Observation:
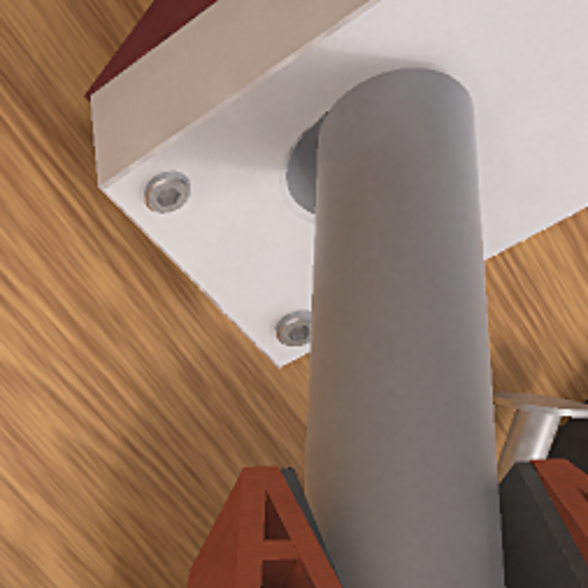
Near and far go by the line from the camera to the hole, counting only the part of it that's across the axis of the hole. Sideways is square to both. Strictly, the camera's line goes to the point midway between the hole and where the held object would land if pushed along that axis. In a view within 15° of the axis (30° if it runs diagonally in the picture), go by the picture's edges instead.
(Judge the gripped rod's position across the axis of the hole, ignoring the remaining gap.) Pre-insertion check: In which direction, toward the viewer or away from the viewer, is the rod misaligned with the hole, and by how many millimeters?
Toward the viewer, 4.0 mm

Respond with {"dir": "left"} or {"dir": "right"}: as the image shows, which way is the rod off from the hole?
{"dir": "right"}

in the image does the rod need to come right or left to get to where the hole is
left

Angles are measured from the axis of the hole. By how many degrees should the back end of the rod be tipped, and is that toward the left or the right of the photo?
8°, toward the right.
